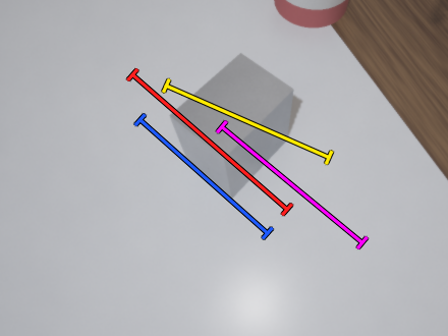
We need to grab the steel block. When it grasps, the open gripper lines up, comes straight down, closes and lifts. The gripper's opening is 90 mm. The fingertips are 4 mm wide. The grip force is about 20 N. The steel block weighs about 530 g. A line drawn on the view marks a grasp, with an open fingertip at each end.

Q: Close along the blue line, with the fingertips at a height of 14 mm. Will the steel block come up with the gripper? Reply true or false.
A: false
